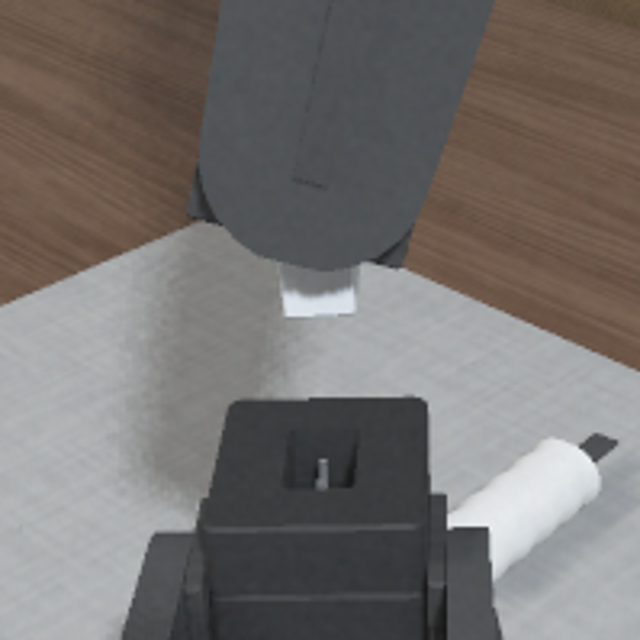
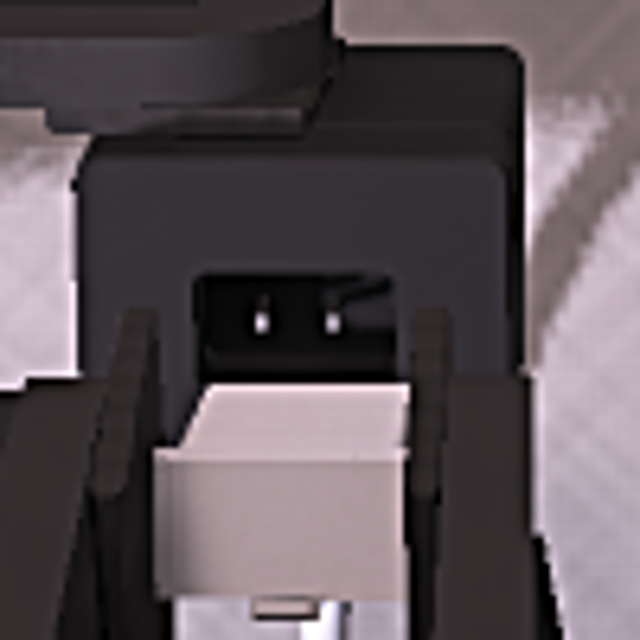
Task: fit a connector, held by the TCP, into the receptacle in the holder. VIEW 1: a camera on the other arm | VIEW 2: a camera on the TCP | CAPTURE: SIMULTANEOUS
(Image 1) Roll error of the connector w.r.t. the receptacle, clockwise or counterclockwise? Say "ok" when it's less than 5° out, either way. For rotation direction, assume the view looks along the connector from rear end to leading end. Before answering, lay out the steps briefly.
Across its leading end, its midline runs from (288, 293) to (358, 289)
Matched to the receptacle, that would run from (288, 293) to (358, 289)
So it's rolled about 0°
So: ok

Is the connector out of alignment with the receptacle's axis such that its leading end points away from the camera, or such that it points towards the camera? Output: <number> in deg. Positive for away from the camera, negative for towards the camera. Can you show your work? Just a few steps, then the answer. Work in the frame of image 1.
Leading end at (323, 291)
10 mm back along its center line: (312, 194)
If it were straight, that would be at (318, 193)
The difference has a component of 0.3 px towards the camera
At about 4.04 px/mm, that's 0.3 / 4.04 = 0.1 mm
Its rear end leans asin(0.1 / 10) = 1° that way, so its leading end points away from the camera
So: 1

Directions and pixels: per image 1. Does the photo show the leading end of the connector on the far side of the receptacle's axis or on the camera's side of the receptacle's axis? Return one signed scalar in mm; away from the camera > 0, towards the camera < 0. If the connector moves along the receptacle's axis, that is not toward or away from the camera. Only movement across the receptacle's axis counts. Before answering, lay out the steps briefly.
Image 1: leading end at (323, 291), receptacle at (321, 457)
Image 2: leading end at (311, 442), receptacle at (294, 330)
Let g be the gap along the axis, d the offset away from image 1's camera, and s the offset to the right in image 1
s ≈ 1.2 mm
In image 1 it looks 15.7 mm out along the axis: 0.87 g + 0.5 d = 15.7
In image 2 it looks 2.5 mm across the axis (right is positive): 0.94 d + 0.35 s = 2.5
Solving: g = 16.8 mm, d = 2.2 mm
So: 2.2

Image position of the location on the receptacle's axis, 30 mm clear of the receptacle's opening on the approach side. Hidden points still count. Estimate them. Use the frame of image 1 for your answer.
(304, 170)

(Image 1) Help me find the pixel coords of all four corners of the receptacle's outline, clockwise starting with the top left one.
(289, 429), (359, 428), (354, 488), (280, 489)

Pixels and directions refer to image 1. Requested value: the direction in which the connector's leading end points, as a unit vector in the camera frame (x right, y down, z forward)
[0.08, 0.88, 0.48]

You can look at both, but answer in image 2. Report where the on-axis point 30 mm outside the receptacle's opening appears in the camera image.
(245, 511)

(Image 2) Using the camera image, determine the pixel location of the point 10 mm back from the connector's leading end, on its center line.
(293, 496)

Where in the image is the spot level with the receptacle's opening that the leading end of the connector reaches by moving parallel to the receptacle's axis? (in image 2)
(334, 346)

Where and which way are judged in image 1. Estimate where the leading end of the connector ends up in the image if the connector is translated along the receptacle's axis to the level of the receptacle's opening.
(332, 446)
